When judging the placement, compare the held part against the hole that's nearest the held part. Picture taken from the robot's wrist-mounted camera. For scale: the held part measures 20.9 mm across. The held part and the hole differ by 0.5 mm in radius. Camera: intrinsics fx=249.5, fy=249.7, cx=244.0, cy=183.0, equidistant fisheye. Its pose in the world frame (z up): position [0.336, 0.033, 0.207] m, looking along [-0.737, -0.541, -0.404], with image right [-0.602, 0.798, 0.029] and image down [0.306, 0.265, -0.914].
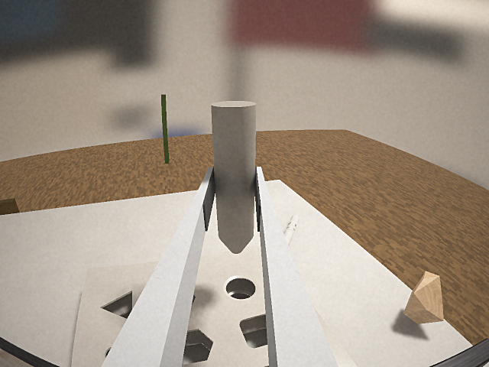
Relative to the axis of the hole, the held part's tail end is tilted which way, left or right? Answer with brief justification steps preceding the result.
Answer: Tip at (236, 249)
50 mm back along its center line: (234, 176)
If it were straight, that would be at (237, 174)
The difference has a component of 2.8 px left
At about 1.93 px/mm, that's 2.8 / 1.93 = 1.5 mm
Its tail end leans asin(1.5 / 50) = 2° that way, so its tip points right
Final answer: left
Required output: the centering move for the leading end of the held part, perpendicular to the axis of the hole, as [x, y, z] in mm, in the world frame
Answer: [-5.9, -0.1, 0.0]
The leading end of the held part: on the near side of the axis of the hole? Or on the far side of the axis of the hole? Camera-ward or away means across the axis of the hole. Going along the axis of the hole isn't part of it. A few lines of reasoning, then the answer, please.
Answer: Tip at (236, 249), hole at (240, 287)
Gap along the axis ≈ 39.7 mm
Pushed straight in, it lands at (235, 291)
Its miss has a component of 4.8 px to the near side
Scale that way ≈ 1.01 px/mm
Offset = 4.8 / 1.01 = 4.8 mm
Final answer: near side
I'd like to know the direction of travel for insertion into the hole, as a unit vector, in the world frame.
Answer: [0.00, 0.00, -1.00]
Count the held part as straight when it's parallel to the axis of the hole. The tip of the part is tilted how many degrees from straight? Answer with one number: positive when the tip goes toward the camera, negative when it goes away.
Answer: -3°
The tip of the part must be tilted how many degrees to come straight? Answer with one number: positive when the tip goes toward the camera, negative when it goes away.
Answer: +3°
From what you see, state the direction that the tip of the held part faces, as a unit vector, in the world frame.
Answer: [-0.05, 0.00, -1.00]
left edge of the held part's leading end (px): (230, 249)
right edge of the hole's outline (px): (255, 287)
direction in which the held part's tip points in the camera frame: [0.00, 0.89, 0.45]
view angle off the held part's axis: 48 deg
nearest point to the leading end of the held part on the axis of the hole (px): (242, 245)
